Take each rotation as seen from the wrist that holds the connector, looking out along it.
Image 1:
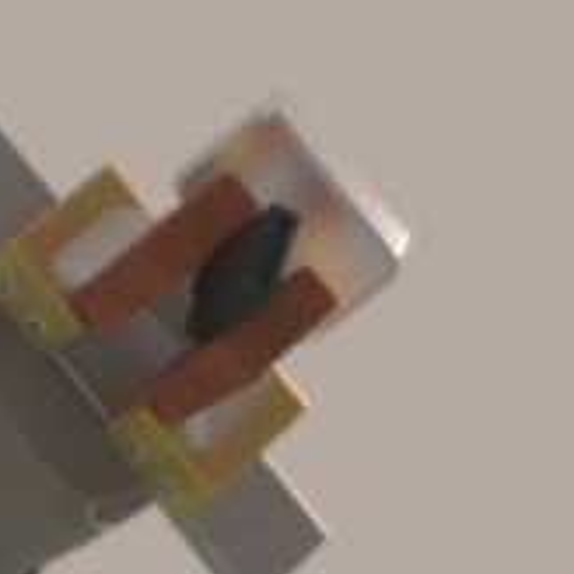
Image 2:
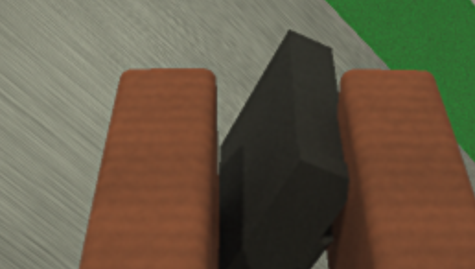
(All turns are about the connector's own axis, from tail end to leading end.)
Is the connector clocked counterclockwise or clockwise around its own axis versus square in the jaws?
clockwise
